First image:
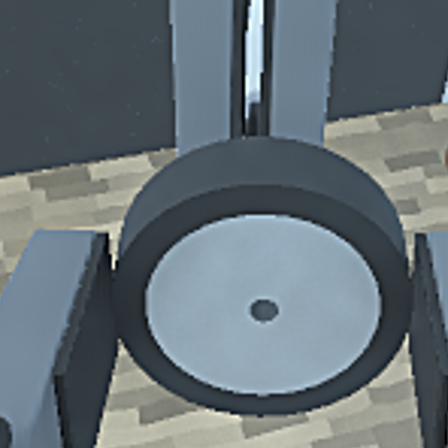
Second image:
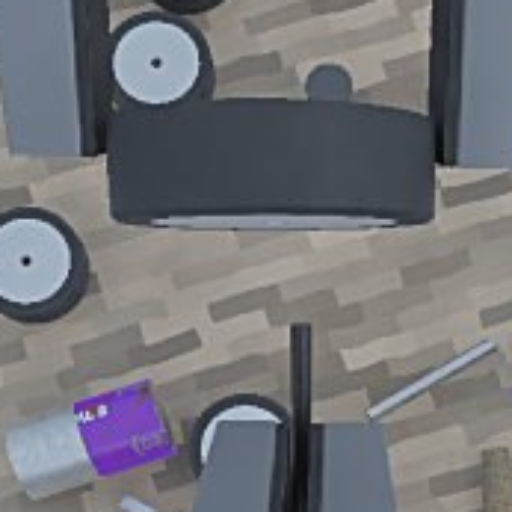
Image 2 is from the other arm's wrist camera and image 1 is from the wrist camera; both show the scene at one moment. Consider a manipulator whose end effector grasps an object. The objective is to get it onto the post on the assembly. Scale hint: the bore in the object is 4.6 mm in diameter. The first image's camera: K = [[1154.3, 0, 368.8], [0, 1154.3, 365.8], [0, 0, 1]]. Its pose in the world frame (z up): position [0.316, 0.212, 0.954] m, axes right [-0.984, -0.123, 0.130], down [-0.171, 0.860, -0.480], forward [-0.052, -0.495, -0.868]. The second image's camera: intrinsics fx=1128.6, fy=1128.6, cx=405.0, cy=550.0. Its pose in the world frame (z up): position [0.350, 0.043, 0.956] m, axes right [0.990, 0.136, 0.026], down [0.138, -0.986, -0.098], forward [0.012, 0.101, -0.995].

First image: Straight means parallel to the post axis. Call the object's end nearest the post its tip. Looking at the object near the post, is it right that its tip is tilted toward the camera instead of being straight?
Yes

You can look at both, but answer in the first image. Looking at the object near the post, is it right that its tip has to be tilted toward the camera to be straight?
No

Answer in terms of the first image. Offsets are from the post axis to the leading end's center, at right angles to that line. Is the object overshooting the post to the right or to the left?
right

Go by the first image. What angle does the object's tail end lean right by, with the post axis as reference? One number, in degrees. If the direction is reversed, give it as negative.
+2

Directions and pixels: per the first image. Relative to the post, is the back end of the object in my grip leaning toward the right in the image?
Yes

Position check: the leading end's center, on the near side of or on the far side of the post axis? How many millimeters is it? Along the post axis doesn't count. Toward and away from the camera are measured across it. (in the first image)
near side, 3 mm

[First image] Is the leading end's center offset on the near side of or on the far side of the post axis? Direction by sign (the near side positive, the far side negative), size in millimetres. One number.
+3
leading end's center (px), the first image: [264, 257]
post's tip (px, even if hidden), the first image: [245, 231]
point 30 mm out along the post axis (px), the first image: [237, 318]
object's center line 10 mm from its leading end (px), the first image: [264, 295]
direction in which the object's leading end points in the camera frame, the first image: [-0.07, -0.68, 0.73]
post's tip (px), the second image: [301, 324]
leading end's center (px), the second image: [275, 222]
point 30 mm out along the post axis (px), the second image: [300, 118]
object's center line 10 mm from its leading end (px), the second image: [273, 151]
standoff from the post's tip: 16 mm
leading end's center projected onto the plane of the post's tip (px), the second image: [276, 327]
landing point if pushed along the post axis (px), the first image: [266, 216]

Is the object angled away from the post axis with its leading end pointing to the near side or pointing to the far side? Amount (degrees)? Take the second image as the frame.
near side, 9 degrees

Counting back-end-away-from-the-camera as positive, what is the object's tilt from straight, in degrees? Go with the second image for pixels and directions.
9 degrees
